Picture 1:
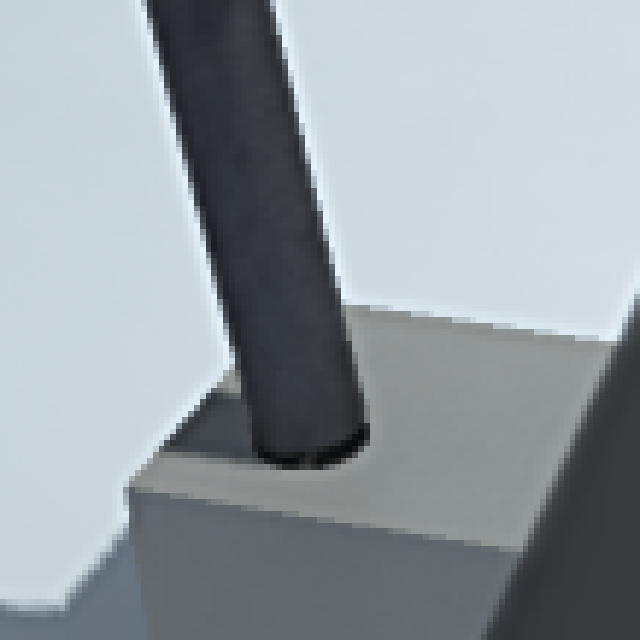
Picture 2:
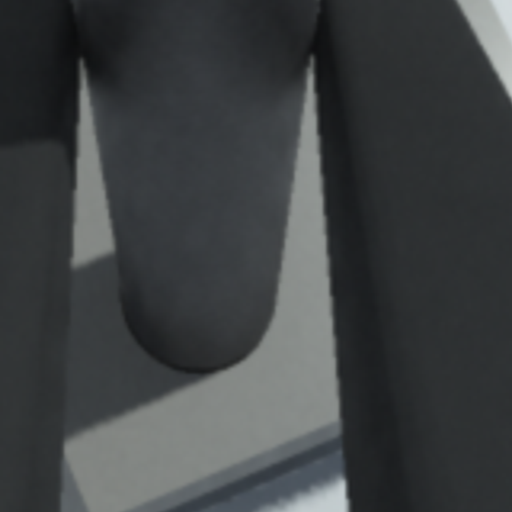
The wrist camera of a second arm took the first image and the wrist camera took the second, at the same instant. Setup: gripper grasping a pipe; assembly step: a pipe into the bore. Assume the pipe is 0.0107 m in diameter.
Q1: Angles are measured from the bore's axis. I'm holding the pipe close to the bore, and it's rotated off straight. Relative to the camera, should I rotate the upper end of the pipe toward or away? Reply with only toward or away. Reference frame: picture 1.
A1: toward
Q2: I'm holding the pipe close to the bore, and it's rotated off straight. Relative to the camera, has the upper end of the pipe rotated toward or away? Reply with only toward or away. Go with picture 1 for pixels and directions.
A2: away
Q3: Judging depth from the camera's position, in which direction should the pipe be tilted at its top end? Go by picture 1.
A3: Toward the camera's position
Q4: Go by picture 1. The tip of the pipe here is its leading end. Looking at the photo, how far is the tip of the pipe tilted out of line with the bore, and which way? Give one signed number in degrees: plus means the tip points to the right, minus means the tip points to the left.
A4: 6°
